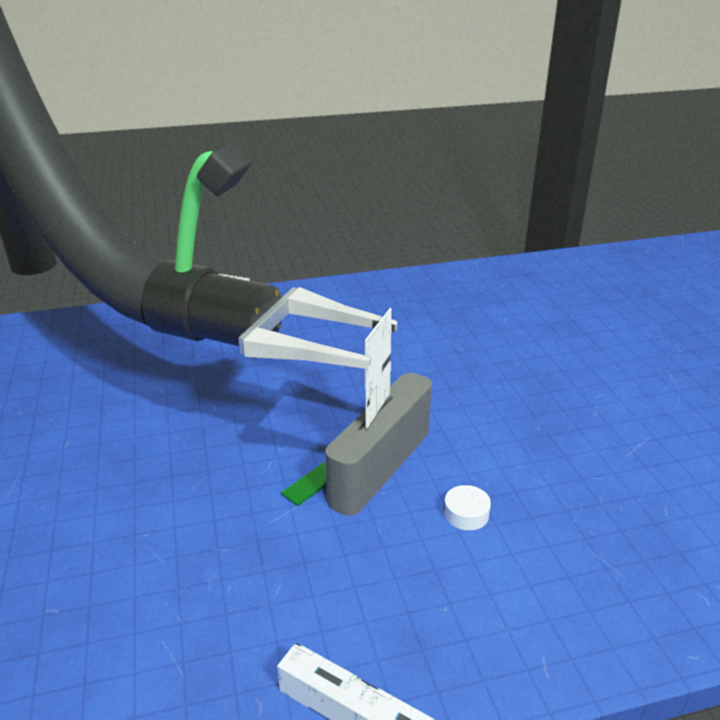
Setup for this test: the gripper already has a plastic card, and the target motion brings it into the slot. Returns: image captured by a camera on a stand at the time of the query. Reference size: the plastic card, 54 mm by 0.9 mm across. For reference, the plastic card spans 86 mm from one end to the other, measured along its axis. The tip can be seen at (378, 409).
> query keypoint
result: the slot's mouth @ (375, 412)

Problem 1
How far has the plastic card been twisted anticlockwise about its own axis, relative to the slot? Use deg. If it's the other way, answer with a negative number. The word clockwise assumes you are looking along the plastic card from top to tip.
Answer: 10
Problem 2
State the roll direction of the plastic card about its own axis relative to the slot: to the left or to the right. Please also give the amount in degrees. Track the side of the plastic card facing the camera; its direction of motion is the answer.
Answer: 10 deg right
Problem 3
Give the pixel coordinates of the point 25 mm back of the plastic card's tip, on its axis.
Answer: (378, 386)
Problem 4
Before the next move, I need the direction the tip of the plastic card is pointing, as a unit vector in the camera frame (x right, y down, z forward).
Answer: [0.01, 0.84, 0.55]
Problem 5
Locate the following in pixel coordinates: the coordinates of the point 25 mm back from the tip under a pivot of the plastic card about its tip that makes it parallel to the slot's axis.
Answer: (378, 386)
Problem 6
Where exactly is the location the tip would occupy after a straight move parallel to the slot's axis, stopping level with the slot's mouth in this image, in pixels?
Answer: (378, 414)
